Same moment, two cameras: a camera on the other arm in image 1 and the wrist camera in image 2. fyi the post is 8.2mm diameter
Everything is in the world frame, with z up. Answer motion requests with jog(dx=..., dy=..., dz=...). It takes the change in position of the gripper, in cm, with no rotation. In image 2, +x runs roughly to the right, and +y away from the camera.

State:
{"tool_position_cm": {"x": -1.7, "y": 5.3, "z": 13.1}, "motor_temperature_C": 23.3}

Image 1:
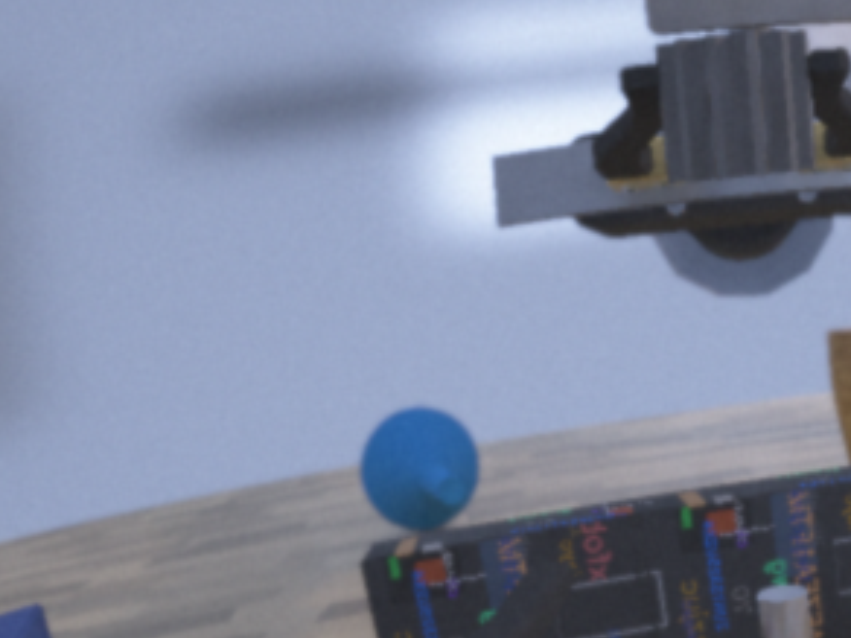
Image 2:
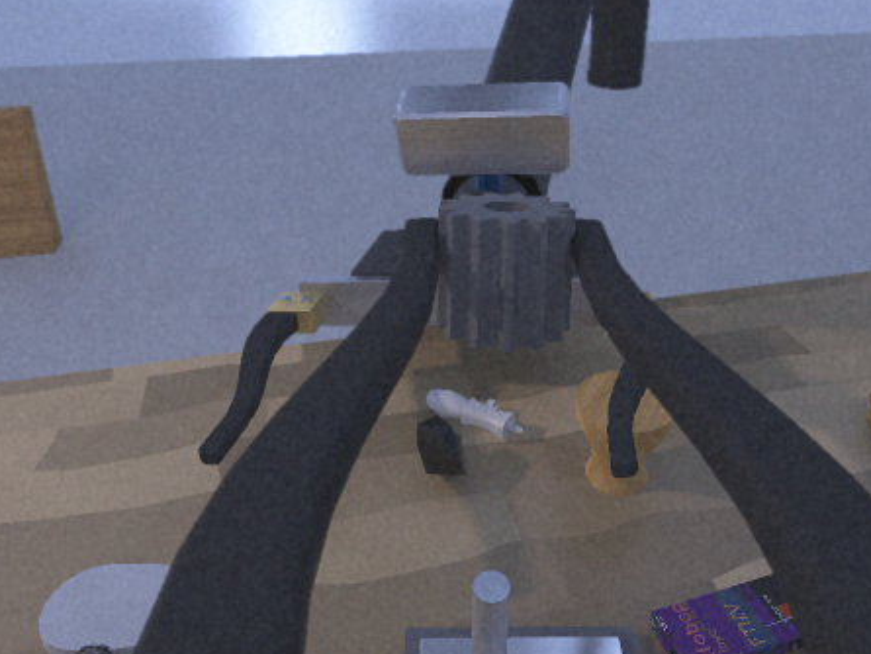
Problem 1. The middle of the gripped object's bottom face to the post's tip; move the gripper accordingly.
jog(dx=0.0, dy=0.2, dz=-6.8)
